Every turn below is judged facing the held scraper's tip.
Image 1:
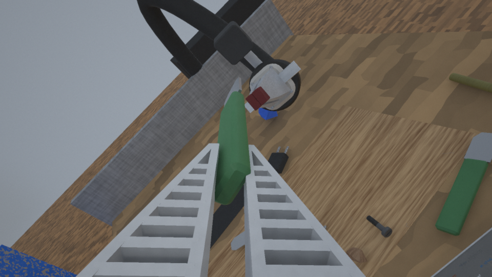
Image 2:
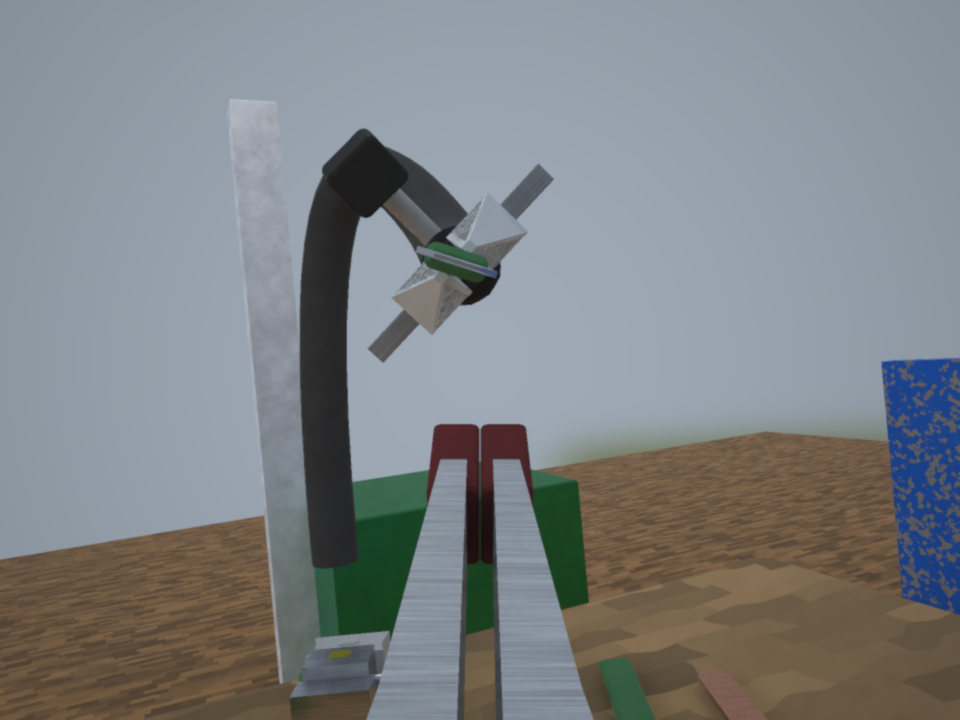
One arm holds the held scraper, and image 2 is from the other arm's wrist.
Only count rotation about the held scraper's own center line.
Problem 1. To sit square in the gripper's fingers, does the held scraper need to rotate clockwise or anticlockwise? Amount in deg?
clockwise, 25.6°
